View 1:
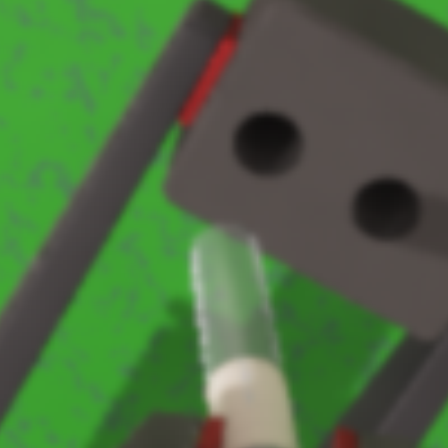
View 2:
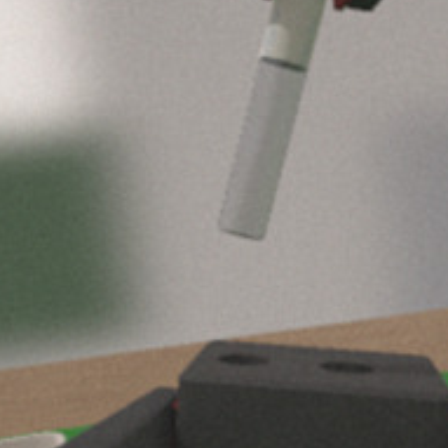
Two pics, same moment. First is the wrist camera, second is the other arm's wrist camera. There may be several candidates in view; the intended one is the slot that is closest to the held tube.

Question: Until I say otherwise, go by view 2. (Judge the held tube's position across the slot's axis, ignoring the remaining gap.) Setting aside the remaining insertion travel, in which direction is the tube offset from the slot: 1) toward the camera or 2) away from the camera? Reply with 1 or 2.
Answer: 1

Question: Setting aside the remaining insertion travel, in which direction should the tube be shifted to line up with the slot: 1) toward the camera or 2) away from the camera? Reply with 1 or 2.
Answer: 2

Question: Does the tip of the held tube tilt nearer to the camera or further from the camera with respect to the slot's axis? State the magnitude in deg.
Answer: further, 1°

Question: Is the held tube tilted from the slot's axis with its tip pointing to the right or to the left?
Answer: left

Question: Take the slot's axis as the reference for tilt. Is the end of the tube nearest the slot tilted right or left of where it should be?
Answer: left
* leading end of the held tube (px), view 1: (224, 249)
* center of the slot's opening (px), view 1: (268, 144)
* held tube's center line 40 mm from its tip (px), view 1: (253, 428)
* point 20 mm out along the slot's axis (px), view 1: (258, 199)
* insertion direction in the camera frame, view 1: [0.12, -0.47, 0.88]
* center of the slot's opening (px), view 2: (243, 359)
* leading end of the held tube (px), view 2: (240, 235)
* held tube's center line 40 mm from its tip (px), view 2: (294, 23)
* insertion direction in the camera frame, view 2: [-0.06, 0.98, 0.18]
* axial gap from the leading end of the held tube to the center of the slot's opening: 25.9 mm
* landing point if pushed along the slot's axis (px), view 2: (232, 365)
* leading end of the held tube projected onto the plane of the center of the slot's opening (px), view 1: (239, 173)
